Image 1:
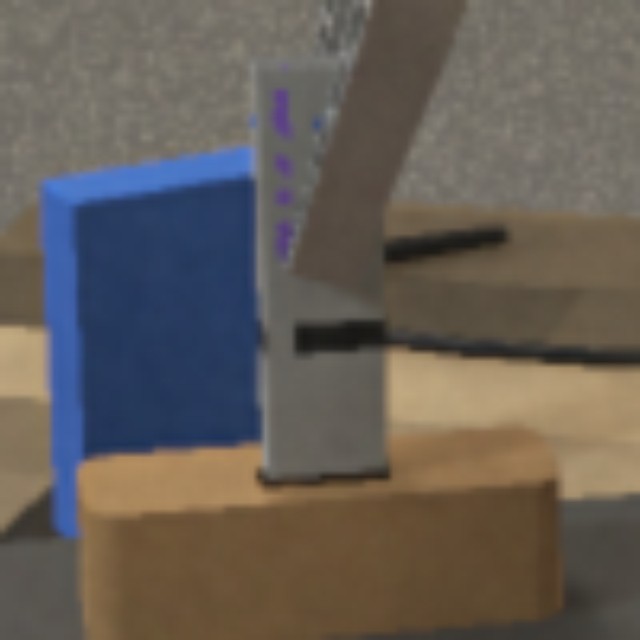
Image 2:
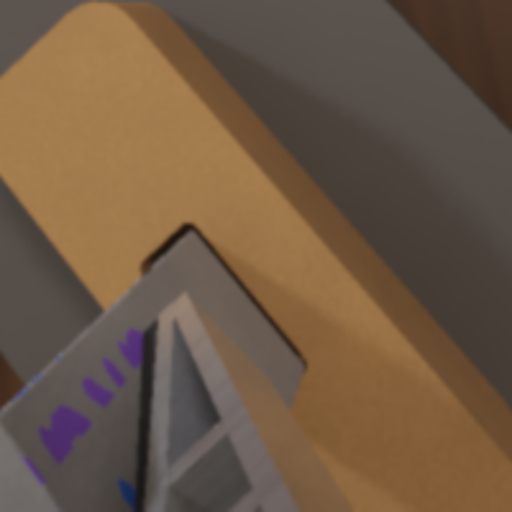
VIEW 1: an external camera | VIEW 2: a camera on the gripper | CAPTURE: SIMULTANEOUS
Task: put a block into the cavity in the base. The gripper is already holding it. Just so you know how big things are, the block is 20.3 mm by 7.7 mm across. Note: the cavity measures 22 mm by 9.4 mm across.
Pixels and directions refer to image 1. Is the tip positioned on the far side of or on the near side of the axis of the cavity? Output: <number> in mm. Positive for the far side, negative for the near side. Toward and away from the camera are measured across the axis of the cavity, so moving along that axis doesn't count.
+0.5
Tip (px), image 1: (325, 467)
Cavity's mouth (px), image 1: (323, 474)
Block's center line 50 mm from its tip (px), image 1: (318, 179)
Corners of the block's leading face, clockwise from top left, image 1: (262, 463), (382, 454), (389, 470), (267, 480)
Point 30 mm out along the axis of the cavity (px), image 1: (319, 303)
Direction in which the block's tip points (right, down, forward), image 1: [0.00, 0.96, 0.29]
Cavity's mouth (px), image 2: (221, 316)
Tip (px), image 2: (225, 318)
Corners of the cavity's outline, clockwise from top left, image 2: (135, 267), (189, 217), (312, 366), (255, 418)
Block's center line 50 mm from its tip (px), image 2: (125, 474)
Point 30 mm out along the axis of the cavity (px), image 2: (170, 392)
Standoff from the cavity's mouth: 1.0 mm
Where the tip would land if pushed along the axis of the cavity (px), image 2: (226, 316)
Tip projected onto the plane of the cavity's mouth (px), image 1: (325, 472)
